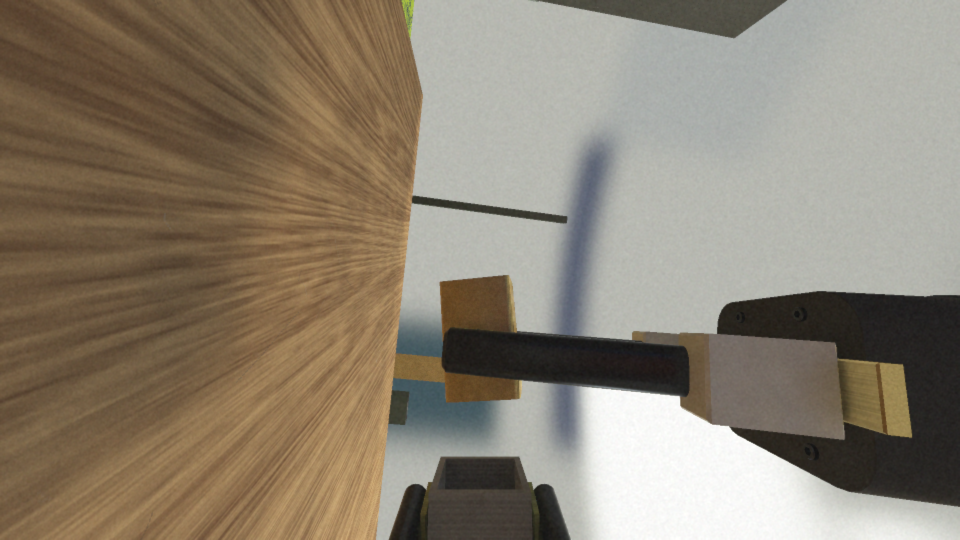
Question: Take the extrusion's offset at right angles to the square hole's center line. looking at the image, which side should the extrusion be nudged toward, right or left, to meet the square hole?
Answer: left

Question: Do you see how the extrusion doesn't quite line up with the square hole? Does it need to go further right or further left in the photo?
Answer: It needs to go further left.

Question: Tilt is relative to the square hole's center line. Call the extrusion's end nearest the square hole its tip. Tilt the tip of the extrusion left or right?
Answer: Left

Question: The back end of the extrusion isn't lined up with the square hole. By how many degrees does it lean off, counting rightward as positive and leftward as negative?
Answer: -4°

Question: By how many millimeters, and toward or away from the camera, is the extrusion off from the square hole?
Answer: 2.2 mm away from the camera.

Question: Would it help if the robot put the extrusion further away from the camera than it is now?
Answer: No
